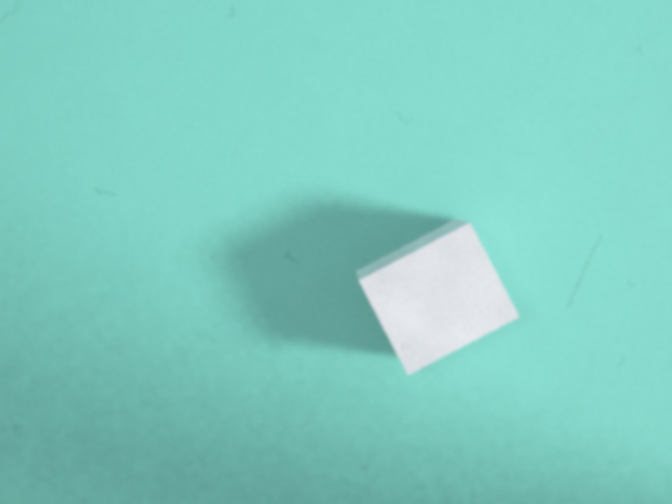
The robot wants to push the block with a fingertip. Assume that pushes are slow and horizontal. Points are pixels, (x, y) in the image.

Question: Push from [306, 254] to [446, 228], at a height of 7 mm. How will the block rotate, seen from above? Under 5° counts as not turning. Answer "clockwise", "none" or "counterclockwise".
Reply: clockwise
